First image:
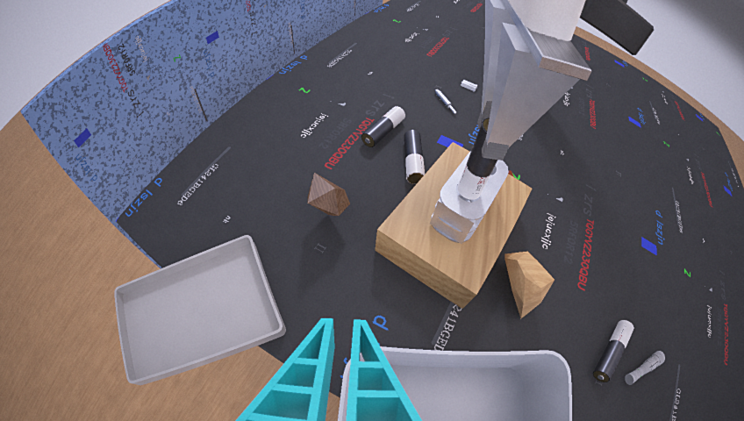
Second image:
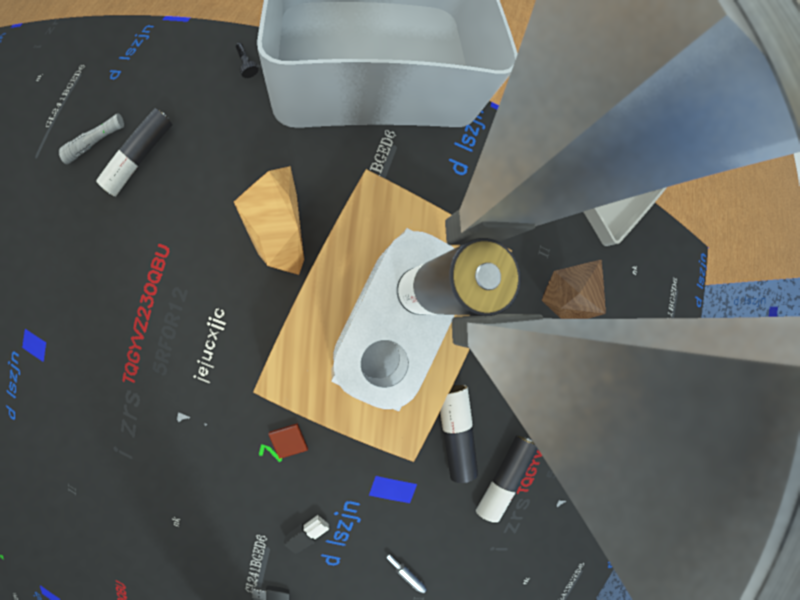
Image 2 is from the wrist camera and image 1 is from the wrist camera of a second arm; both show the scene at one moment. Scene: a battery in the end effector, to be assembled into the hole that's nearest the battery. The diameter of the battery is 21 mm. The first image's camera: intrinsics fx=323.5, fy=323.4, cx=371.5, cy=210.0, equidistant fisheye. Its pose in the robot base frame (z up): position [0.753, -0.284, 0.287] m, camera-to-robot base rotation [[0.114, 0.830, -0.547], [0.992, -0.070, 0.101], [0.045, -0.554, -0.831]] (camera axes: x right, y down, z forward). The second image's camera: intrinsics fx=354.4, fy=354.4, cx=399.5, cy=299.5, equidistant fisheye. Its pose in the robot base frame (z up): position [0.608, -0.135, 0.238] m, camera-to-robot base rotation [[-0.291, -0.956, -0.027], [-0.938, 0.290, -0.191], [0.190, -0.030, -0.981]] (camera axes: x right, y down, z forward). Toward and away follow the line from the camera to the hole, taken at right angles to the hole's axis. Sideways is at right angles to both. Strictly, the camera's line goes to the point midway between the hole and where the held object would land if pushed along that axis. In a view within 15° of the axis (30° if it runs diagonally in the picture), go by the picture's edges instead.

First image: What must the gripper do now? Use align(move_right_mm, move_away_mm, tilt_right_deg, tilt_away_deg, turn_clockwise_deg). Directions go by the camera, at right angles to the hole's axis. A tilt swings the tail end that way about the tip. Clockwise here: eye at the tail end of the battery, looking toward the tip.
align(0.0, 0.0, 0, 0, 0)
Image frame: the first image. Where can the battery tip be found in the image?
(469, 189)
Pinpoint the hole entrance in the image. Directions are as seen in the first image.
(468, 191)
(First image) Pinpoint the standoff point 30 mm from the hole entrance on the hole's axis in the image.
(479, 167)
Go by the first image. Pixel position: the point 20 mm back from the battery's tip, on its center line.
(476, 174)
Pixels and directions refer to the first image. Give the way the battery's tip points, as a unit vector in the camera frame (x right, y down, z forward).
[-0.04, 0.56, 0.83]
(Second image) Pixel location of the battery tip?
(421, 290)
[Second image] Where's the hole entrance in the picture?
(420, 290)
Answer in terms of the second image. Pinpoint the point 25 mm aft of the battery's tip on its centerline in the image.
(437, 287)
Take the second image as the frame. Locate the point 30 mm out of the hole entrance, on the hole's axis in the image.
(439, 286)
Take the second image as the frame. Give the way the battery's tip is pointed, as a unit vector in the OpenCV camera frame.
[-0.19, 0.03, 0.98]
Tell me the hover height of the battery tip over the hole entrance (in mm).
2.1
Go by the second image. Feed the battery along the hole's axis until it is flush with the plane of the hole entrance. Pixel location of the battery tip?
(420, 290)
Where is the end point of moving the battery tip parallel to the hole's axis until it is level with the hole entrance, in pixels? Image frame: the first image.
(468, 191)
